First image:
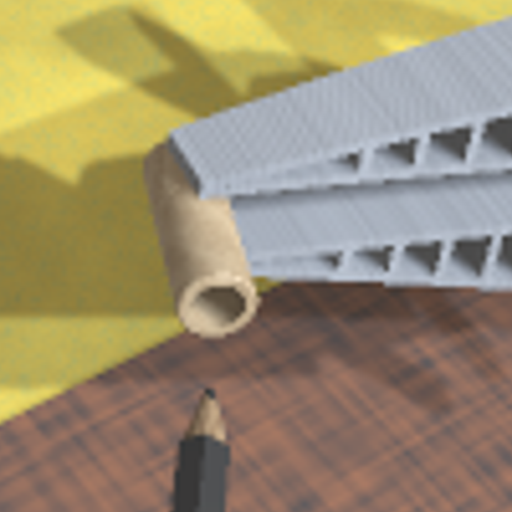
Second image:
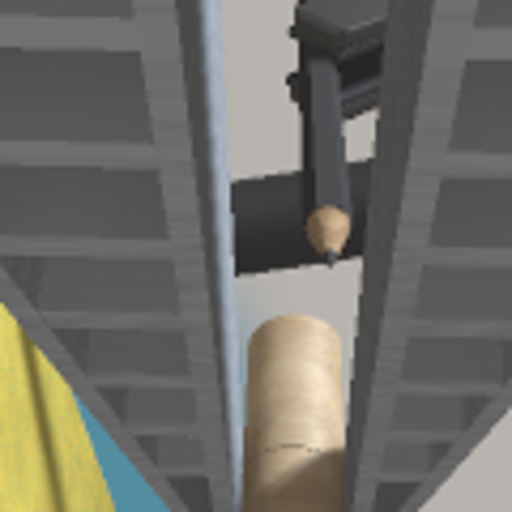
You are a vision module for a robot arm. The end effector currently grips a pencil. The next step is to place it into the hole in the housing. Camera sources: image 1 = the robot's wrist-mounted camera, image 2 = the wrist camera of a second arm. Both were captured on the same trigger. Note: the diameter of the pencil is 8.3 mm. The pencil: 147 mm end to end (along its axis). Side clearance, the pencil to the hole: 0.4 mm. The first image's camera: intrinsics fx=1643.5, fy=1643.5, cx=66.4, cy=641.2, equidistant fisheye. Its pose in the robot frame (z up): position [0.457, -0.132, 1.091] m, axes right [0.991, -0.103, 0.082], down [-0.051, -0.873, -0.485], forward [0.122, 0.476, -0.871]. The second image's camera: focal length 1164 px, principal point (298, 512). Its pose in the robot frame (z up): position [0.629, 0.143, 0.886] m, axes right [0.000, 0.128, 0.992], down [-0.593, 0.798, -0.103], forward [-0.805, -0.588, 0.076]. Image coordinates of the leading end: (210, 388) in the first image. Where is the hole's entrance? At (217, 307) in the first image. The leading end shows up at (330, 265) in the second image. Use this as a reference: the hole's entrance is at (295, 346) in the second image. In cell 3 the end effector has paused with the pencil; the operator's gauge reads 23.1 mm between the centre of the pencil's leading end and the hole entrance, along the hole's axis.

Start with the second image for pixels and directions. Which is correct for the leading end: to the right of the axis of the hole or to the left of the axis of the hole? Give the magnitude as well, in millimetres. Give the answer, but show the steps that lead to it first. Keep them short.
Leading end at (330, 265), hole at (295, 346)
Gap along the axis ≈ 23.1 mm
Pushed straight in, it lands at (331, 376)
Its miss has a component of 36.2 px right
Scale that way ≈ 7.16 px/mm
Offset = 36.2 / 7.16 = 5.1 mm
=> 5.1 mm right

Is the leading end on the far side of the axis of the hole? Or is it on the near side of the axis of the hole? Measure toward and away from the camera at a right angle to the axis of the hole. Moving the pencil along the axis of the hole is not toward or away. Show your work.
The second image: leading end at (330, 265), hole at (295, 346)
The first image: leading end at (210, 388), hole at (217, 307)
Let g be the gap along the axis, d the offset away from the second image's camera, and s the offset to the right in the second image
s ≈ 5.1 mm
In the second image it looks 12.4 mm out along the axis: 0.71 g - 0.7 d + 0.02 s = 12.4
In the first image it looks -4.0 mm across the axis (right is positive): -0.95 d + 0.33 s = -4.0
Solving: g = 23.2 mm, d = 6.0 mm
=> far side

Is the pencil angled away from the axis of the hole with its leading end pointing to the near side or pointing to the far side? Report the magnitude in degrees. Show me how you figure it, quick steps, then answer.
Leading end at (330, 265)
50 mm back along its center line: (322, 138)
If it were straight, that would be at (328, 75)
The difference has a component of 57.5 px to the far side
At about 4.78 px/mm, that's 57.5 / 4.78 = 12.0 mm
Its tail end leans asin(12.0 / 50) = 14° that way, so its leading end points to the near side
=> 14° to the near side

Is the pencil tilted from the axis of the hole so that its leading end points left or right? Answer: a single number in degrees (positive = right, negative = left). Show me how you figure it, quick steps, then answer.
Leading end at (330, 265)
50 mm back along its center line: (322, 138)
If it were straight, that would be at (328, 75)
The difference has a component of 5.3 px left
At about 5.47 px/mm, that's 5.3 / 5.47 = 1.0 mm
Its tail end leans asin(1.0 / 50) = 1° that way, so its leading end points right
=> 1

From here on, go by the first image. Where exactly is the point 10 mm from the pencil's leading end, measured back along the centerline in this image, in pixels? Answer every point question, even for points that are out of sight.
(205, 438)

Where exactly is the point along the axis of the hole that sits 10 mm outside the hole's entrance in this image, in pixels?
(229, 351)

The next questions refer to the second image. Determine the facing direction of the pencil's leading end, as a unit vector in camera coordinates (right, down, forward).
[0.01, 0.64, -0.77]

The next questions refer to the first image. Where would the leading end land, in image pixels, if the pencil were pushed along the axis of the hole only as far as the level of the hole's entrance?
(184, 283)
